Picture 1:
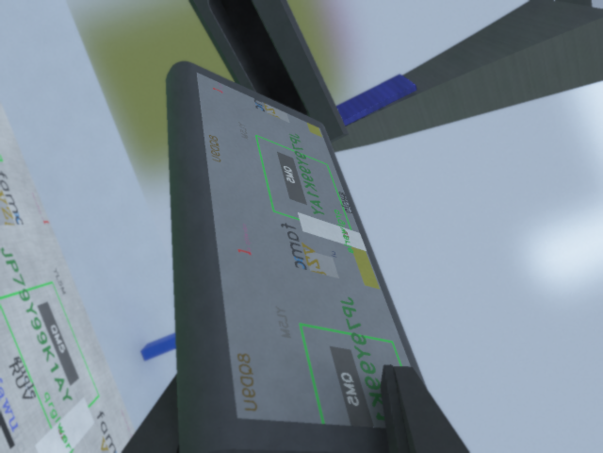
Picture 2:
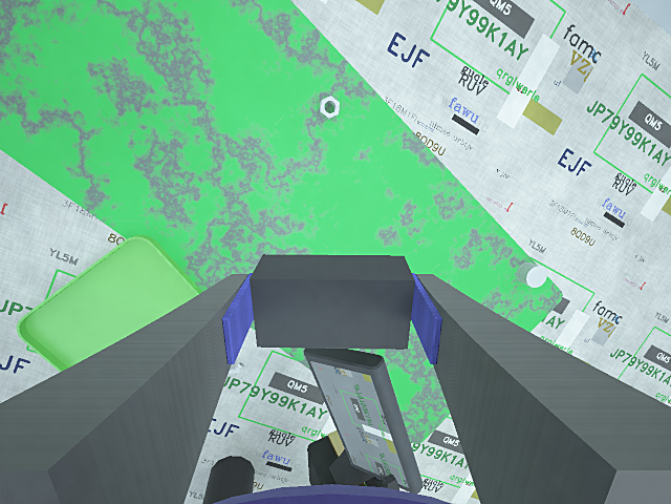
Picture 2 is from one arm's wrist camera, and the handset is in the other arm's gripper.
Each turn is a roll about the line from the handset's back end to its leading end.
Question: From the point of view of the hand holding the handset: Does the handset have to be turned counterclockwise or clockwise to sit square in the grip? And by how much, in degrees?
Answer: 33° counterclockwise
